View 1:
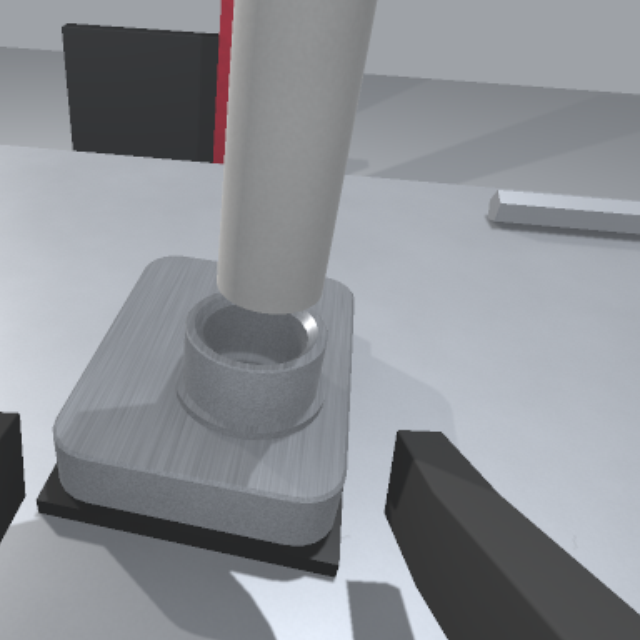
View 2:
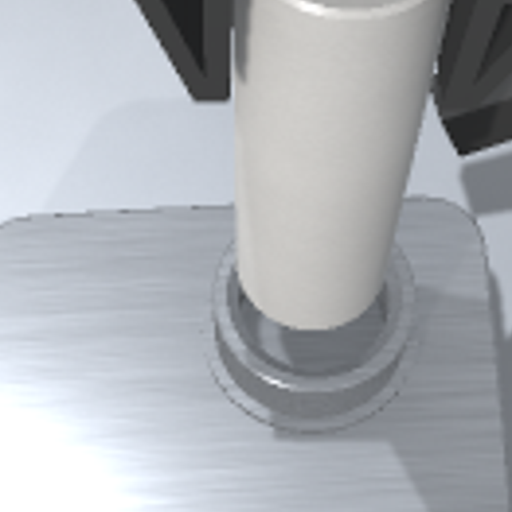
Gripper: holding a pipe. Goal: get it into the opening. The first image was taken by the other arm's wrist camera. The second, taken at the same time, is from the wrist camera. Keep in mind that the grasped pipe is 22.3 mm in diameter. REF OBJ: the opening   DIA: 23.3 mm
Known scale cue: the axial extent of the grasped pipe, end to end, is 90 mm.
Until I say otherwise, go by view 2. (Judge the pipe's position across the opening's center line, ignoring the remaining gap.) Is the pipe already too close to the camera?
No

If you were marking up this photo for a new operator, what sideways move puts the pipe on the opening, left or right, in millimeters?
Right, 1.1 mm

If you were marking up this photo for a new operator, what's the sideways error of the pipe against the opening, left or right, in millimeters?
Left, 1.1 mm
